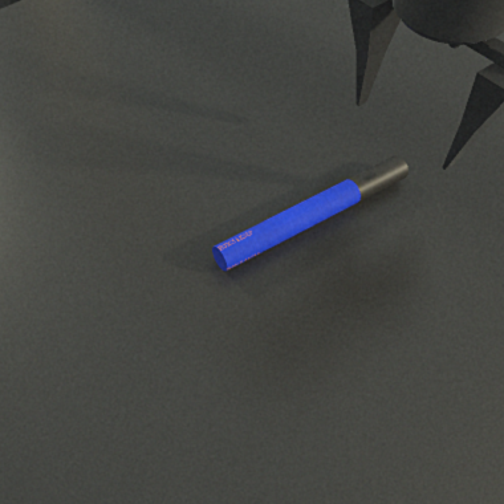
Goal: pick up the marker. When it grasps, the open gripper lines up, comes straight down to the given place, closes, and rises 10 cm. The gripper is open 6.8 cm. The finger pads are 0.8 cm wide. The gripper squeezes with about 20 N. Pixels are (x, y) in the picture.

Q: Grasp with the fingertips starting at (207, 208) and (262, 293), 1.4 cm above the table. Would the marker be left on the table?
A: Yes
